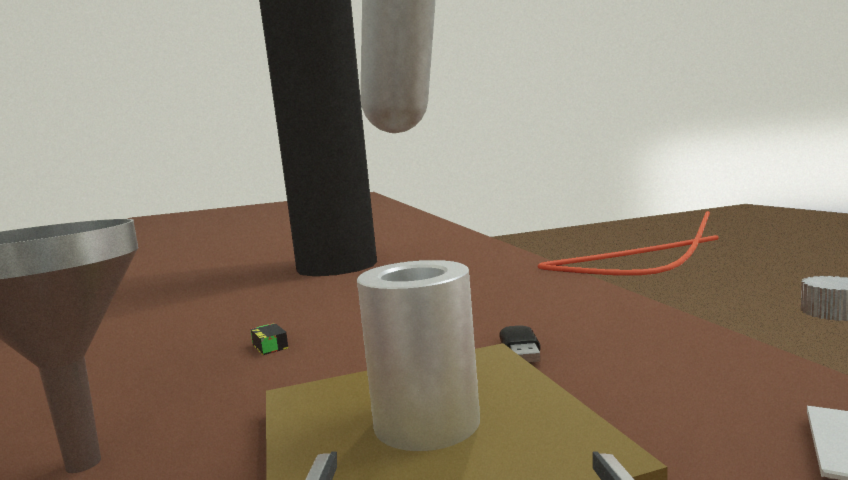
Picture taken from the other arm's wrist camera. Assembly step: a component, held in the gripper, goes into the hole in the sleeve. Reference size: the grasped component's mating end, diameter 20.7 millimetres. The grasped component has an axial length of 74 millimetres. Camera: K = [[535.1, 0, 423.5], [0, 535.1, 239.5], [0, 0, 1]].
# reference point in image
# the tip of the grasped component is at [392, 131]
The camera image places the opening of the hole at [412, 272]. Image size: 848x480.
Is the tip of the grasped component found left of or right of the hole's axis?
left
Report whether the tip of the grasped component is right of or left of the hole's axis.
left
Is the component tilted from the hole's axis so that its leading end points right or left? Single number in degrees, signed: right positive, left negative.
-8
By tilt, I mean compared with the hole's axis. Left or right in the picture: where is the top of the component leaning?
Right
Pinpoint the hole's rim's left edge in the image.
[380, 275]
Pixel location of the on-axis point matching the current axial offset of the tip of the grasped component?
[399, 130]
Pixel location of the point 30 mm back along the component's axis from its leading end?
[397, 29]
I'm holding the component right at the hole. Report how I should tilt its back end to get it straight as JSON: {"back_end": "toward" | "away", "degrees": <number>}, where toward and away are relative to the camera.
{"back_end": "away", "degrees": 17}
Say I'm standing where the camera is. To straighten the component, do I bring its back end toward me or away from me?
Away
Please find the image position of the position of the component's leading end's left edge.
[386, 131]
